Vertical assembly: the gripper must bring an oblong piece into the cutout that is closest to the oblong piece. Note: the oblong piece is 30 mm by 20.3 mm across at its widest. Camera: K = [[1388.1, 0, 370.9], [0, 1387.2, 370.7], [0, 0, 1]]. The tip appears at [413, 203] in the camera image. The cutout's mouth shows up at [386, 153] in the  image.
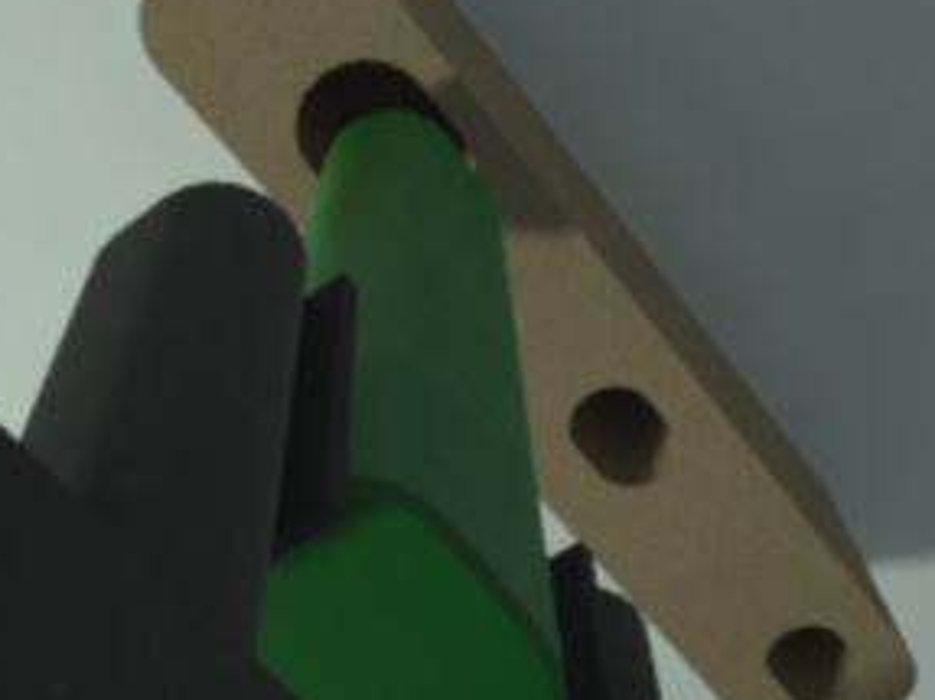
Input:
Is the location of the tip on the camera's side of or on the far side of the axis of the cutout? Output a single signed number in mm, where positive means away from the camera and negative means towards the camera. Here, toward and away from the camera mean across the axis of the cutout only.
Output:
+4.8
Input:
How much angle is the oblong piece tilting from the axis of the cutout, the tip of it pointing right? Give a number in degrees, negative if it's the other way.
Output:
+3
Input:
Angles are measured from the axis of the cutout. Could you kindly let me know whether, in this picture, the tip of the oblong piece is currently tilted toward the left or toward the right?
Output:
The tip is tilted toward the right.
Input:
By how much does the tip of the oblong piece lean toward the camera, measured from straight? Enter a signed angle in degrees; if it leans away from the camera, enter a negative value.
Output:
-7°
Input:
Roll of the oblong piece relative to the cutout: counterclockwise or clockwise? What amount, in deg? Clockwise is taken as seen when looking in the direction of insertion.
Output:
0 degrees
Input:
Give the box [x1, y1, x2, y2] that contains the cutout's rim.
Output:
[295, 60, 475, 239]
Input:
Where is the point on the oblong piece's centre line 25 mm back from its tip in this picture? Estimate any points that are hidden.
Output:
[409, 254]
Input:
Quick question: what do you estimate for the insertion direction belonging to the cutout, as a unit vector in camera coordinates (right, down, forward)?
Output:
[-0.01, -0.49, 0.87]
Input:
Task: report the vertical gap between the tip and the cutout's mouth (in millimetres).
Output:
8.7
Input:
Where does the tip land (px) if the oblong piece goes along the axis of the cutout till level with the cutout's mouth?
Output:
[411, 181]
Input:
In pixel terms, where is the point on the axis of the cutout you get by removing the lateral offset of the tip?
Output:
[387, 174]
